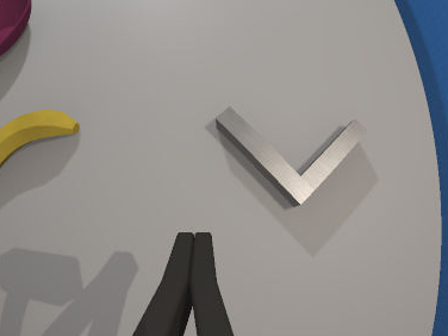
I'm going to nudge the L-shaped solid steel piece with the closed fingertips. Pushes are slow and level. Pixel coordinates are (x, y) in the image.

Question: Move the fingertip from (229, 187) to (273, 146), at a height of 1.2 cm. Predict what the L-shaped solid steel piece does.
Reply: It slides, and turns clockwise by about 15° (seen from above).
